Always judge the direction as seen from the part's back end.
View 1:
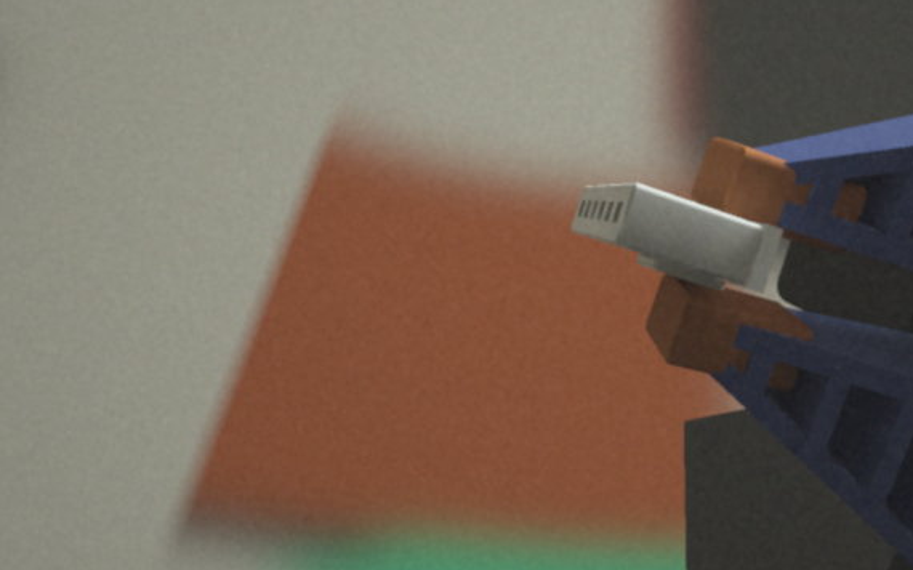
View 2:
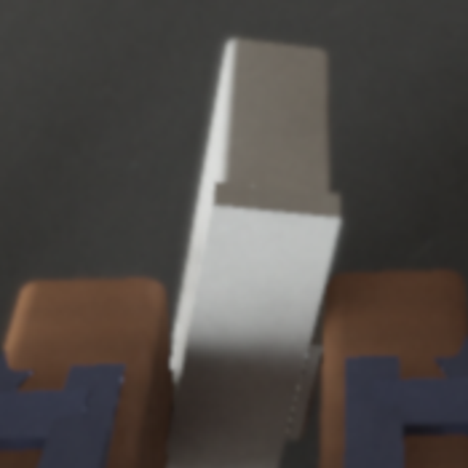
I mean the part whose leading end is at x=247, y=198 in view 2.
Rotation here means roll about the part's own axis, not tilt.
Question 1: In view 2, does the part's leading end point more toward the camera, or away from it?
away
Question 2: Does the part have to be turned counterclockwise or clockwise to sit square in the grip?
counterclockwise
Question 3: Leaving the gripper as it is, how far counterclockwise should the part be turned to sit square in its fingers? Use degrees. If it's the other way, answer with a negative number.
11.2
